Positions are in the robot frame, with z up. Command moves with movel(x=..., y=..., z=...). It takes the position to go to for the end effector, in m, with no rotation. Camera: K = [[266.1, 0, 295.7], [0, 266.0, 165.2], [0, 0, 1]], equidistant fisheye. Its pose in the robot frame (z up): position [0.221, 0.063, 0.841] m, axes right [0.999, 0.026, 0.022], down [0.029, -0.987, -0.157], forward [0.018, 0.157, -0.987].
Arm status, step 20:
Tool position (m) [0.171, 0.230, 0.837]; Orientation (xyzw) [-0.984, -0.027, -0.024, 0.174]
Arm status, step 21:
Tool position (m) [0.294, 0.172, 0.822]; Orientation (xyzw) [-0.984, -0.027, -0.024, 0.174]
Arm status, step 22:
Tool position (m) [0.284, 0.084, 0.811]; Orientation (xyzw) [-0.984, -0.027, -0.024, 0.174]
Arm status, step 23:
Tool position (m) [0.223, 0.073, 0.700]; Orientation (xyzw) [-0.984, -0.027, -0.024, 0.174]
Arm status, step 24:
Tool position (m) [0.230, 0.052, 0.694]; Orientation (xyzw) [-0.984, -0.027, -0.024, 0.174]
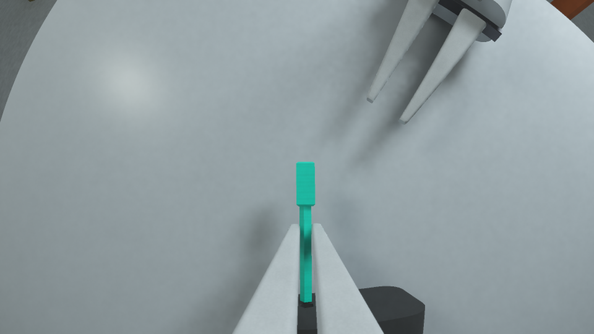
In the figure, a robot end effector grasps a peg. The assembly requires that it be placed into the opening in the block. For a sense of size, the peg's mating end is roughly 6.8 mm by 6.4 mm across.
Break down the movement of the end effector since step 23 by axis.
[0.007, -0.021, -0.006]
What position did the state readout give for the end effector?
[0.230, 0.052, 0.694]
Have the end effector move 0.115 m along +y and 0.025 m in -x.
movel(x=0.205, y=0.167, z=0.694)
